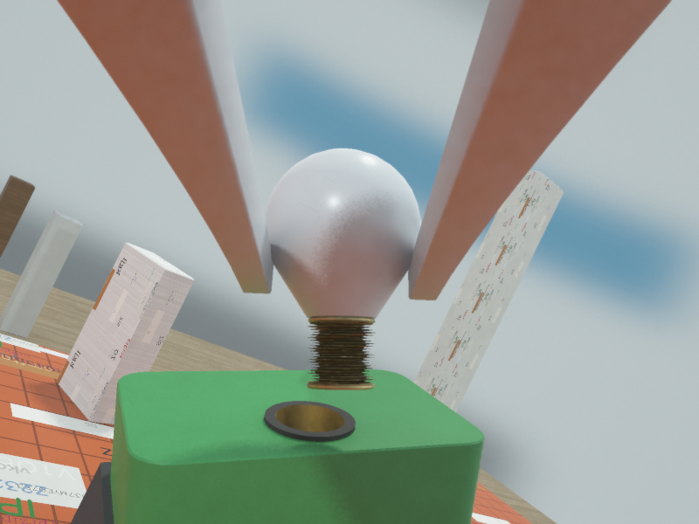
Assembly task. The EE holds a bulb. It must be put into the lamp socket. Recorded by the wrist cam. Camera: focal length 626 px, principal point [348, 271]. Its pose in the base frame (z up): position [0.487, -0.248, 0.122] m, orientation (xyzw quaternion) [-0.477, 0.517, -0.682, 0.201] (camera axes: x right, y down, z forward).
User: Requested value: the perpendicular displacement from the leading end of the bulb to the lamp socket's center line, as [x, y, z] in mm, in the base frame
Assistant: [12.8, 0.4, -0.6]
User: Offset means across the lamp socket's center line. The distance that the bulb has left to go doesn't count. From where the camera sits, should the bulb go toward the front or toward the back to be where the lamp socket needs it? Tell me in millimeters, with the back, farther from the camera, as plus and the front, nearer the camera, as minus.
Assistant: +11.0 mm
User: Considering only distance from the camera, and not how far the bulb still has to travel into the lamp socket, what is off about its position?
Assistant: It is too close to the camera
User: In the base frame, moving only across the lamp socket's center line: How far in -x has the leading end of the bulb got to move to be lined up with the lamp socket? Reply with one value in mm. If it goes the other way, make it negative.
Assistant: -12.8
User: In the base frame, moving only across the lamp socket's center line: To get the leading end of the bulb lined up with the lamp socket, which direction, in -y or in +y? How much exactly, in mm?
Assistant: 0.4 mm +y
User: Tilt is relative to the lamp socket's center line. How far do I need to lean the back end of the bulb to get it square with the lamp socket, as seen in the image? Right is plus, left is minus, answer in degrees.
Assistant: 6°
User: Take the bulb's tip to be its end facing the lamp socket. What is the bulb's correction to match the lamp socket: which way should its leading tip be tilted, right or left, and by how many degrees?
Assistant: Left, 6 degrees
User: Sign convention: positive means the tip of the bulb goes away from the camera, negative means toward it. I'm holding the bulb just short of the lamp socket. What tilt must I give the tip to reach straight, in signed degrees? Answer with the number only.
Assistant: 16
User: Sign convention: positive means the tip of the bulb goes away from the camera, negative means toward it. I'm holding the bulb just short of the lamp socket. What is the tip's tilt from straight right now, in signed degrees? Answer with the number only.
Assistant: -16
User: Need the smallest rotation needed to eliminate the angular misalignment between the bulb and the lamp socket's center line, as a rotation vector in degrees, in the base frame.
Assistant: [-2, -16, 6]
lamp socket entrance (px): [310, 417]
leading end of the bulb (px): [340, 388]
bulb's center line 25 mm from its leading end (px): [341, 285]
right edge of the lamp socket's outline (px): [345, 421]
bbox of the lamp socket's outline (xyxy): [275, 404, 345, 432]
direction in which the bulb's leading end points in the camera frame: [-0.01, 0.99, -0.14]
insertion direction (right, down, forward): [-0.12, 0.98, 0.14]
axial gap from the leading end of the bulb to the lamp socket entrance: 12.6 mm
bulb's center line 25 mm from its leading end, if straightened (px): [353, 287]
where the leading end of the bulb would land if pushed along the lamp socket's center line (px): [334, 437]
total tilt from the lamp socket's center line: 17 degrees
